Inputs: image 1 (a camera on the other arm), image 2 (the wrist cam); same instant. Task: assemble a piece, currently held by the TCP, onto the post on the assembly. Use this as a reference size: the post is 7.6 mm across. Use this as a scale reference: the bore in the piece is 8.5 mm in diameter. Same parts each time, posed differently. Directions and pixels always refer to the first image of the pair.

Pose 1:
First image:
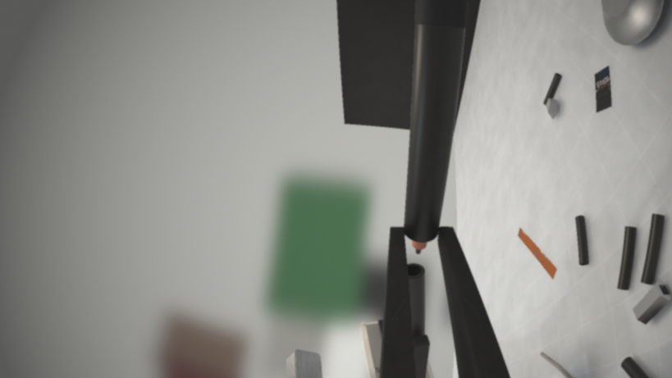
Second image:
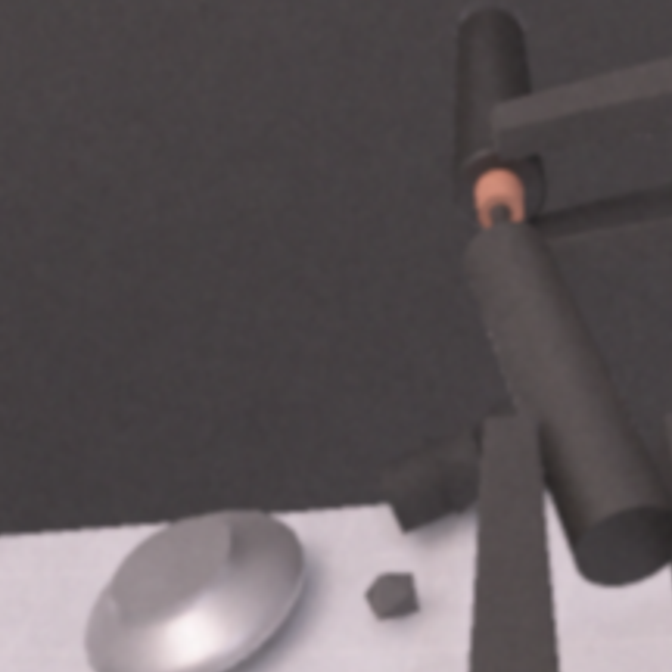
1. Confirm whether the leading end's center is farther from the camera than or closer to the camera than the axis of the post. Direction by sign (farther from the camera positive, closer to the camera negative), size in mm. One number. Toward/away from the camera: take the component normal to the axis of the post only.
-0.9
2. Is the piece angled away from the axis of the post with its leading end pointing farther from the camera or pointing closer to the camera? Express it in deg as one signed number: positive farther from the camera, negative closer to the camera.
10

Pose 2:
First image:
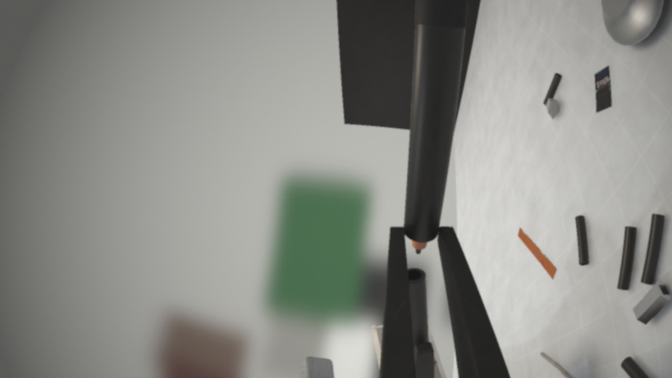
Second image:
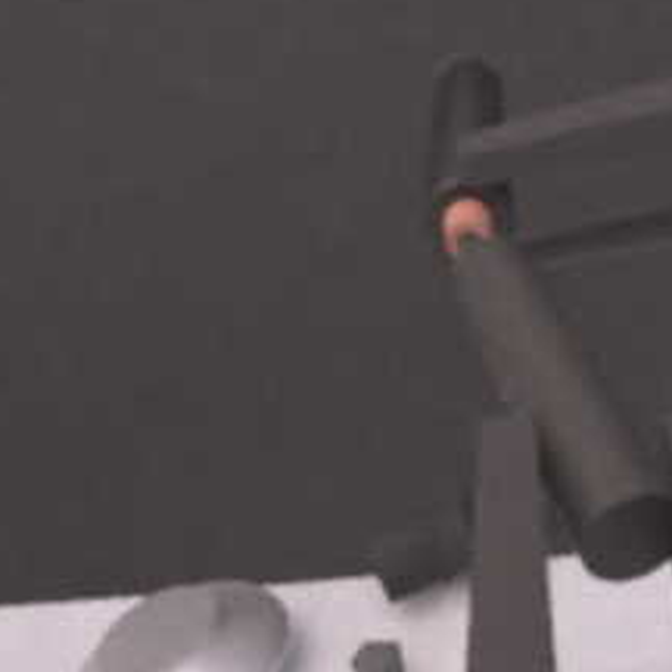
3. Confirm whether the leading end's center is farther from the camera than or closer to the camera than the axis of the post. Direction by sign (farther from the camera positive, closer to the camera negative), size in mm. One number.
-3.9
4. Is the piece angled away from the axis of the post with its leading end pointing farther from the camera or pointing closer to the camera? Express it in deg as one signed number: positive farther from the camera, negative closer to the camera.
11

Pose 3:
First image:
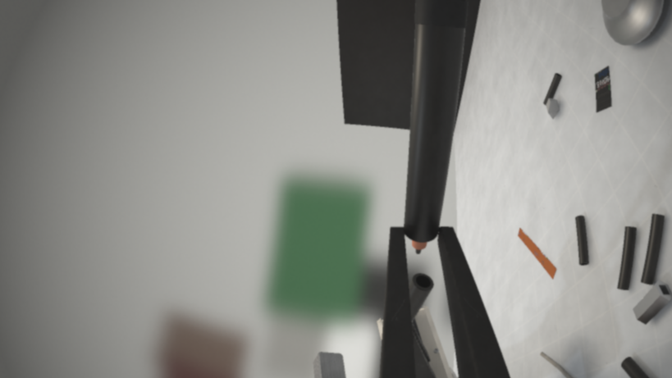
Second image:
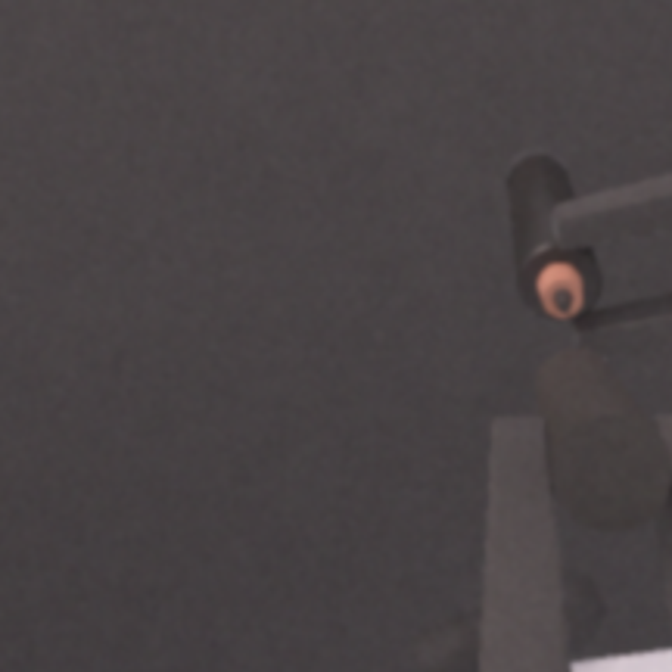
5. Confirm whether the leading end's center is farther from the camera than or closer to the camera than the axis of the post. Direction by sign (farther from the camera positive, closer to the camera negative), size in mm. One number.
1.7
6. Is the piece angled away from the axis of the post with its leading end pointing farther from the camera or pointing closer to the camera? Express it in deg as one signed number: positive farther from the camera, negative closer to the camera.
5

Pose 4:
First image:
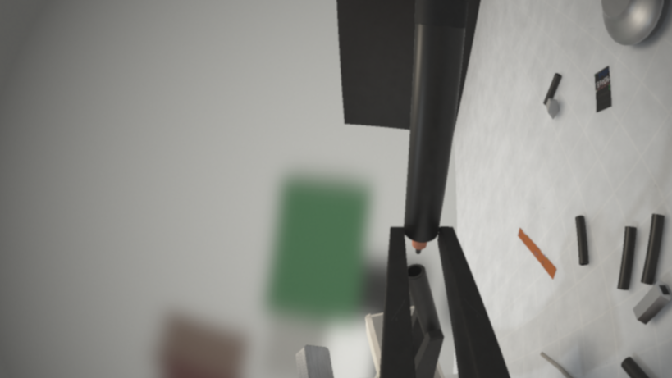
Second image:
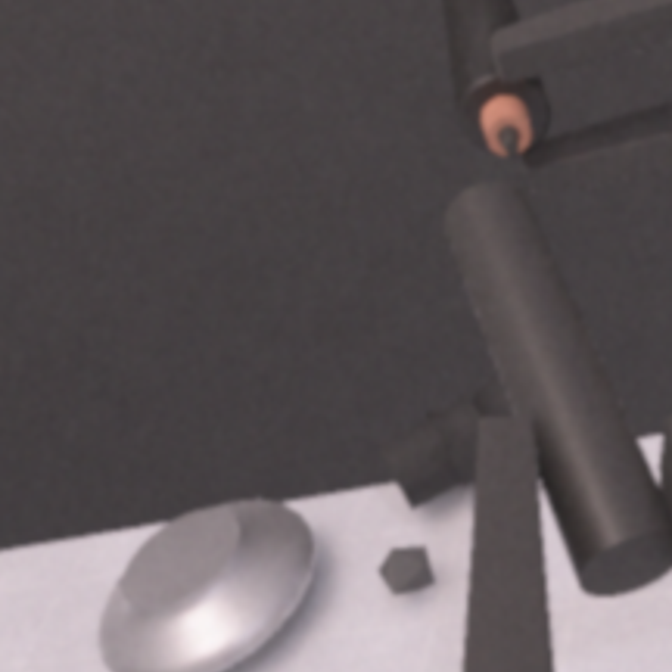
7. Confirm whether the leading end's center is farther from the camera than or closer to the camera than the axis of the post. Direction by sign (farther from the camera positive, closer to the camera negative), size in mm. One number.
5.5
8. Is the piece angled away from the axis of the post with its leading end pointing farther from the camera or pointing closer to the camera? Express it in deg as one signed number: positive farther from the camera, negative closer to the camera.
5
